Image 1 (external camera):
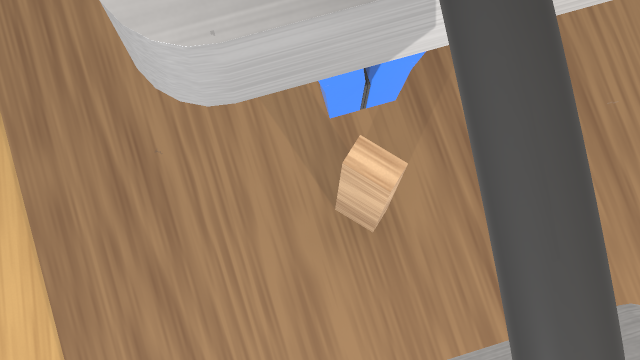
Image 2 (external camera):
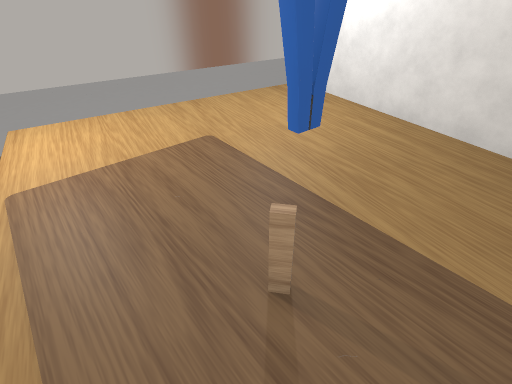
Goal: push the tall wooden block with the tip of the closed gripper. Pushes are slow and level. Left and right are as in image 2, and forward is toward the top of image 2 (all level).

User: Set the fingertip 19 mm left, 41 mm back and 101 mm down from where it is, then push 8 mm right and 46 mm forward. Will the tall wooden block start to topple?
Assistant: Yes.
